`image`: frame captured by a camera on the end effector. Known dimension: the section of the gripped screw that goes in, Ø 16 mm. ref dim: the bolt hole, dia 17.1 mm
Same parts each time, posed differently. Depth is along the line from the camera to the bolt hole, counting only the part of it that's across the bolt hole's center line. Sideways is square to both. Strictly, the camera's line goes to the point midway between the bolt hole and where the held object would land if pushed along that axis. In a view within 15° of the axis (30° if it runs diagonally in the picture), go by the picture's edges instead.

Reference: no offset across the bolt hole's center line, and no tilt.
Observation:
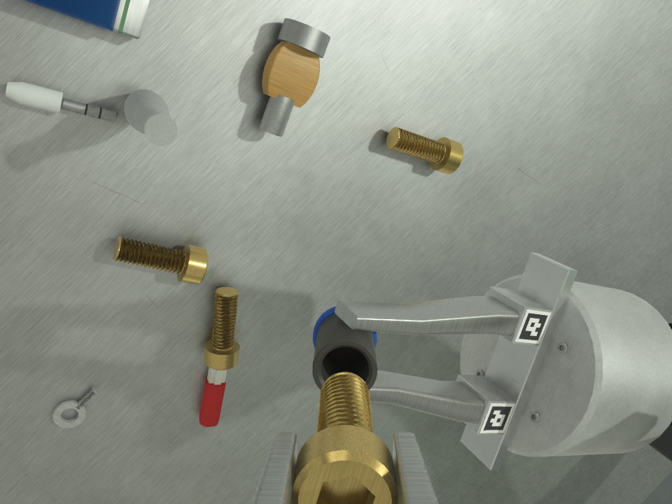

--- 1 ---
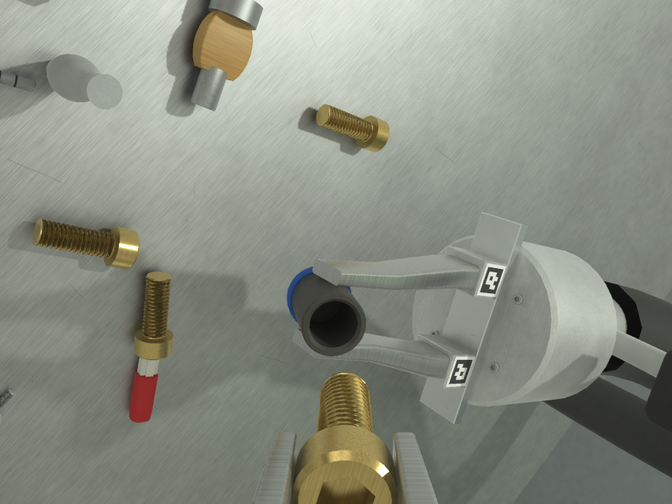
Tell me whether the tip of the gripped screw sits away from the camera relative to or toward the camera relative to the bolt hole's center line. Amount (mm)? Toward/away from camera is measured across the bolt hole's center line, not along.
away, 14.9 mm

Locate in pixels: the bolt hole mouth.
[334, 325]

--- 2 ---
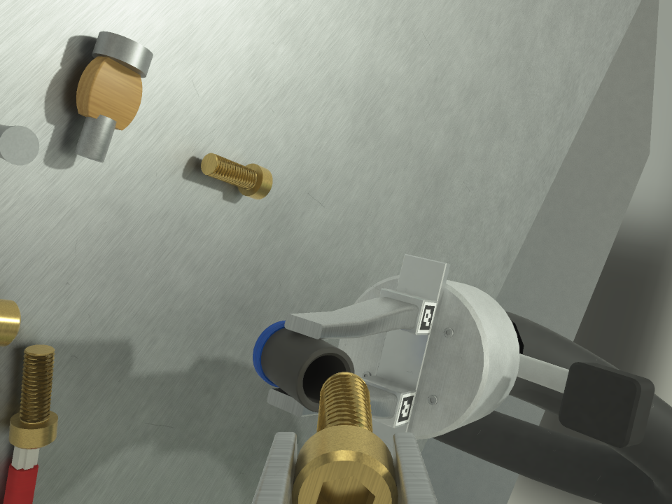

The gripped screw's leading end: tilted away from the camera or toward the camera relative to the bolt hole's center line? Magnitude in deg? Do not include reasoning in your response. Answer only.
away, 22°

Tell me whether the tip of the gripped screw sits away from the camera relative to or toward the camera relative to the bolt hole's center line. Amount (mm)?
toward, 0.2 mm

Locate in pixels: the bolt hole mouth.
[326, 380]

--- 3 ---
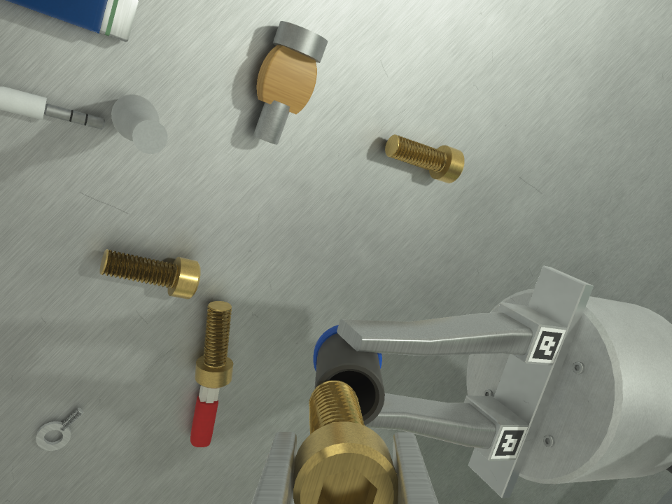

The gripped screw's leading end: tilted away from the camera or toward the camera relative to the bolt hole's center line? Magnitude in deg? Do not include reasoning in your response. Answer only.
away, 4°

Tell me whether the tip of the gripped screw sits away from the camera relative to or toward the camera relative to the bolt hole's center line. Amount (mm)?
away, 1.4 mm

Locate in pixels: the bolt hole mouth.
[349, 396]

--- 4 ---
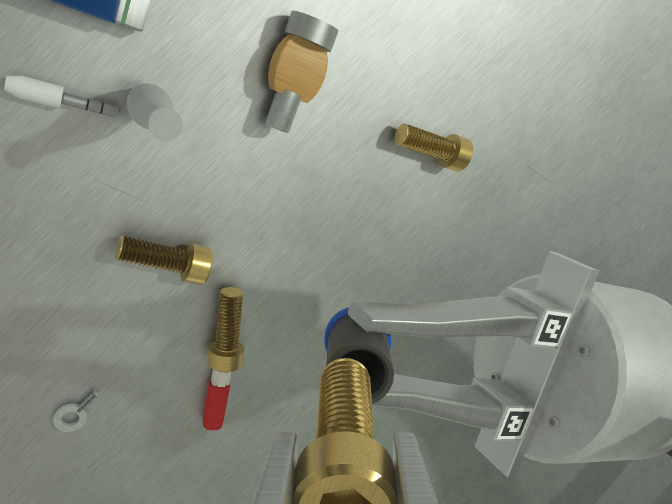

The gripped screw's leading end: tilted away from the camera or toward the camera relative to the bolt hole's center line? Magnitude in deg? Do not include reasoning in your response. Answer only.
toward, 8°

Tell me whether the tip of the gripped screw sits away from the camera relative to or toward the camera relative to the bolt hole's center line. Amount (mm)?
toward, 3.1 mm

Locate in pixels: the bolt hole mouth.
[359, 375]

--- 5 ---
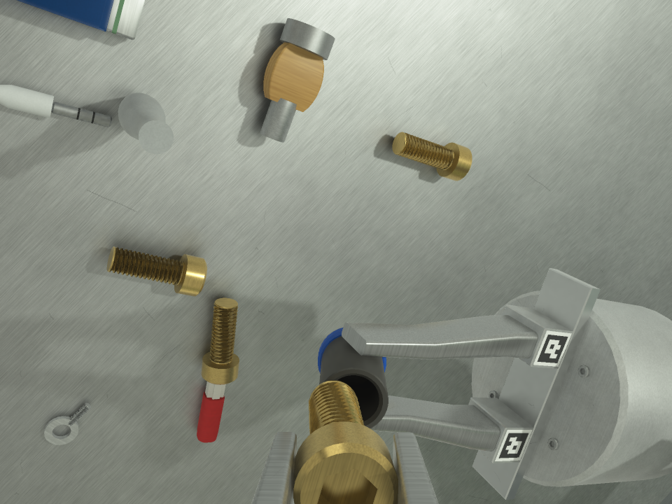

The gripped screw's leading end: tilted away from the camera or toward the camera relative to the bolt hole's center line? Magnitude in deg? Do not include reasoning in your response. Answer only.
away, 5°

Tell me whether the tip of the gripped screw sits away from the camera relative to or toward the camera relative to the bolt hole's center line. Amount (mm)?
away, 0.1 mm

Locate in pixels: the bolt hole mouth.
[353, 401]

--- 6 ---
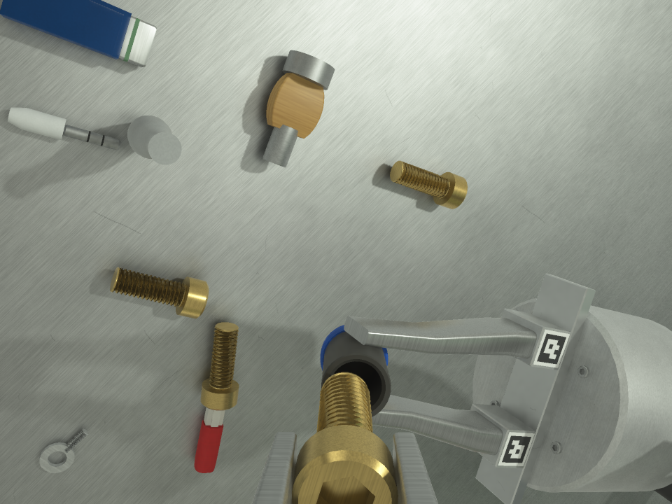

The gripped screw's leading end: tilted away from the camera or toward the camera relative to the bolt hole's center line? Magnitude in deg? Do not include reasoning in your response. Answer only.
toward, 6°

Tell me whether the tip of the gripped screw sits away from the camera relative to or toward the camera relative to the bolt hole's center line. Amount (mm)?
away, 0.5 mm

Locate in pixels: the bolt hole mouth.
[356, 387]

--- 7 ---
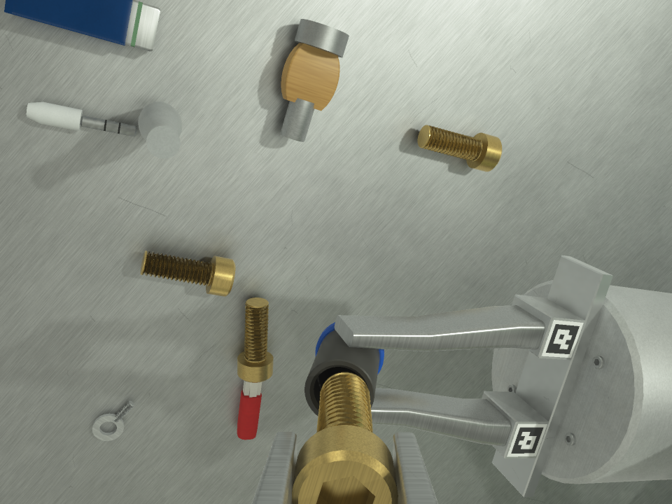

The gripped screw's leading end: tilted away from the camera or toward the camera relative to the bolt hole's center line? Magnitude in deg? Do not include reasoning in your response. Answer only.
away, 1°

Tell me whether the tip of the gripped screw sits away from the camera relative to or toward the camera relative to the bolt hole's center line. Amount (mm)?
toward, 0.7 mm

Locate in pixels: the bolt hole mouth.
[339, 392]
